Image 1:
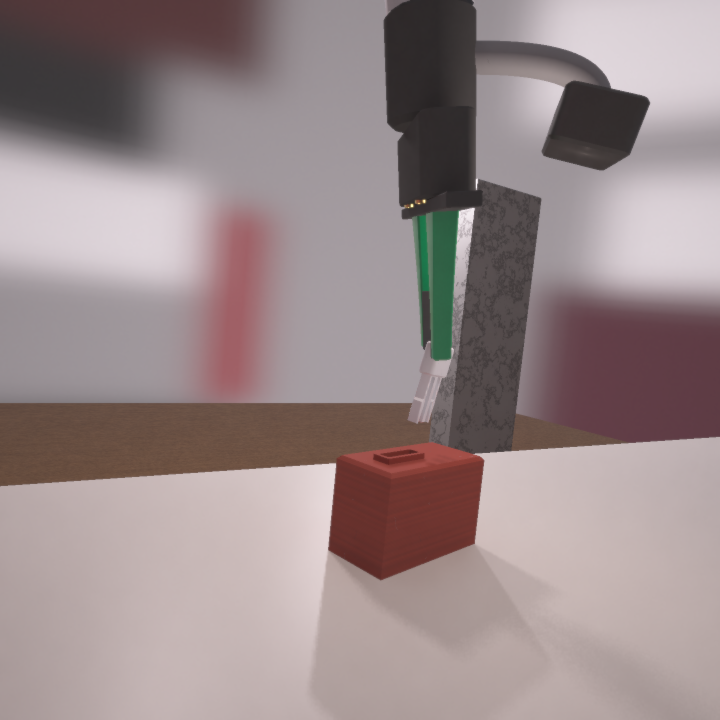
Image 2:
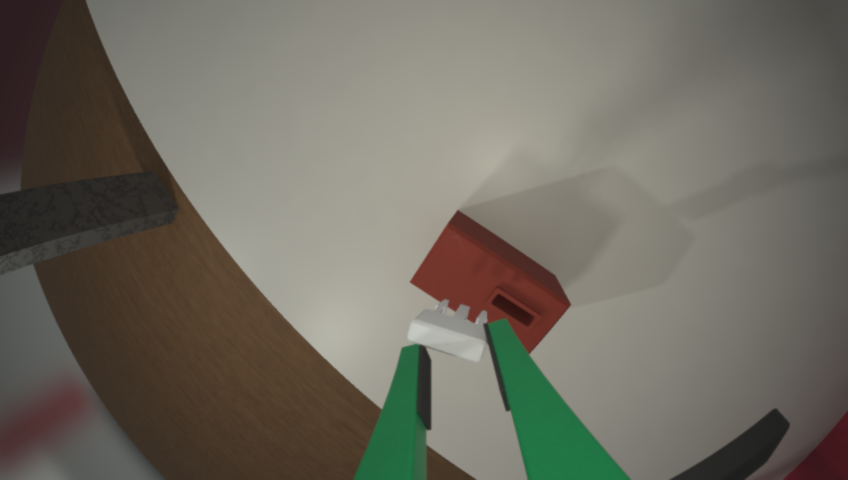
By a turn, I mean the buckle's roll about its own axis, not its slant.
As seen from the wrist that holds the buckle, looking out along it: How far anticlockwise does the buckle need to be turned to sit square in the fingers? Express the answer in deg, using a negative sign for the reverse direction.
32.4
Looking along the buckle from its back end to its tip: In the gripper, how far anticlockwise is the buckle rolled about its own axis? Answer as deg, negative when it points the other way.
-32.4
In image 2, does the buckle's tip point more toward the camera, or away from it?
Away
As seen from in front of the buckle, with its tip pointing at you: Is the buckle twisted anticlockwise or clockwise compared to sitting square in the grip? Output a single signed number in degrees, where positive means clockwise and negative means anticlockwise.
-32.4
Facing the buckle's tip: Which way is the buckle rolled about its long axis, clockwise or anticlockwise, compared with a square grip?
Anticlockwise
